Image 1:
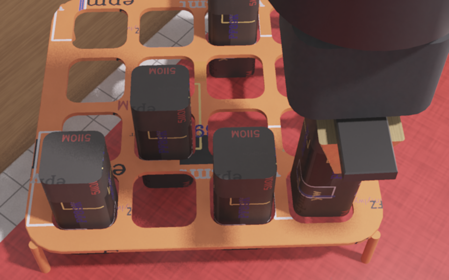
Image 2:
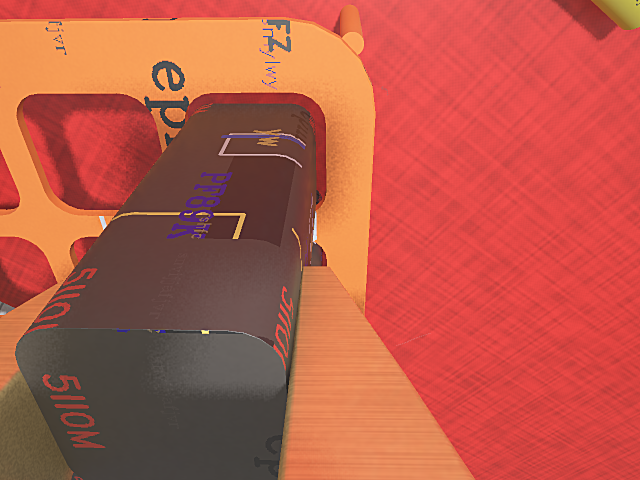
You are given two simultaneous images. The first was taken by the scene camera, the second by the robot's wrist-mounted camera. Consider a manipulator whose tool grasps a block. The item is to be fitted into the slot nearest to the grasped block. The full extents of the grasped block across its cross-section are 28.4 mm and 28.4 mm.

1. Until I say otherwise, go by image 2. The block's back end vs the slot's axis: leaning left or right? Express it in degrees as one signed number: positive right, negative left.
-1
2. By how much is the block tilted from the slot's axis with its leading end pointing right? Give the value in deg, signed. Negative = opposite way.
1
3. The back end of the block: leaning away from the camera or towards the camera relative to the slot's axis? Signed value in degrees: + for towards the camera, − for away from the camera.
2
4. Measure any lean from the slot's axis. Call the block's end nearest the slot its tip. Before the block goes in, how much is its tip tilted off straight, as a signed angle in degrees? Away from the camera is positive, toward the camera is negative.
+2°
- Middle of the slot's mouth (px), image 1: (319, 194)
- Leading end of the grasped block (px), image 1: (319, 191)
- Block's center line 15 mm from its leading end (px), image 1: (324, 176)
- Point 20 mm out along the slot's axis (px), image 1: (324, 173)
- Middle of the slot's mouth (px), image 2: (258, 159)
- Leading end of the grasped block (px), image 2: (255, 163)
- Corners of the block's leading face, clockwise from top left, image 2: (186, 103), (315, 103), (317, 215), (204, 214)
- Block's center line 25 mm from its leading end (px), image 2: (237, 216)
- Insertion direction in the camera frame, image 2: [0.03, -0.59, 0.81]
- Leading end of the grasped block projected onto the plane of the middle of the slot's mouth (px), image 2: (256, 159)
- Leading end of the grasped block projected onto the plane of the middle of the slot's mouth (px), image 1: (319, 193)
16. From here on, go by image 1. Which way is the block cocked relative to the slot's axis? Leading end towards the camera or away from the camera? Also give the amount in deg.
1 degree towards
